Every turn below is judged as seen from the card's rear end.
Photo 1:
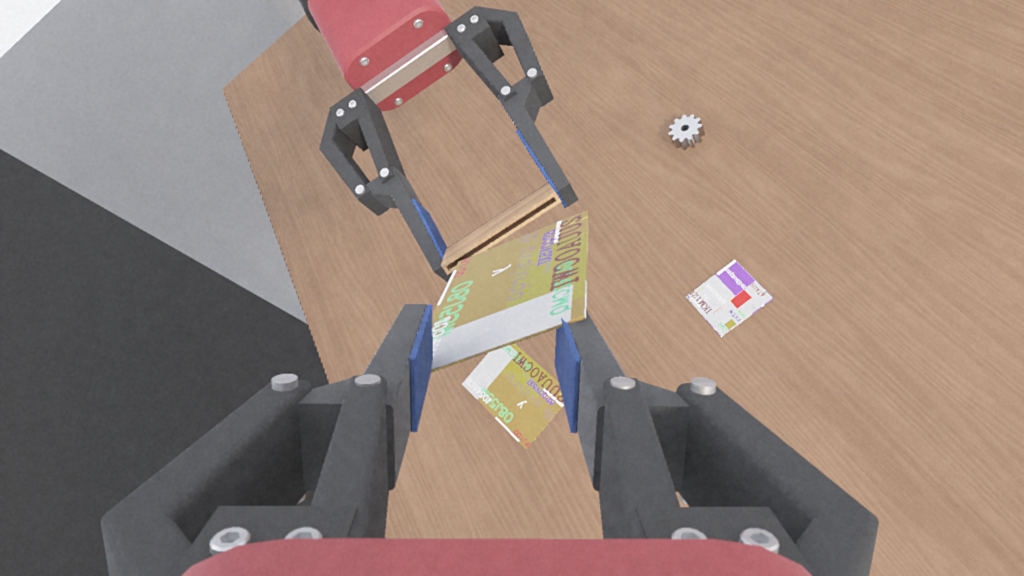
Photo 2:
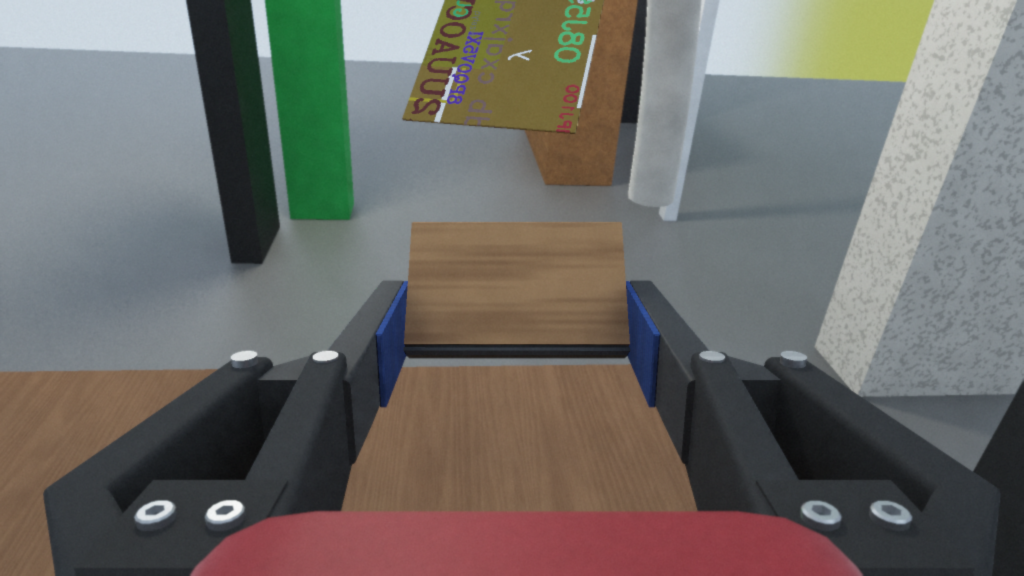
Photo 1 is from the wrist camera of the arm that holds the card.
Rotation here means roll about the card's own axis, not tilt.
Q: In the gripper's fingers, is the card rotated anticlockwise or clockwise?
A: anticlockwise

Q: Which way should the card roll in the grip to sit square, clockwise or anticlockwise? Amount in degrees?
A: clockwise, 26 deg
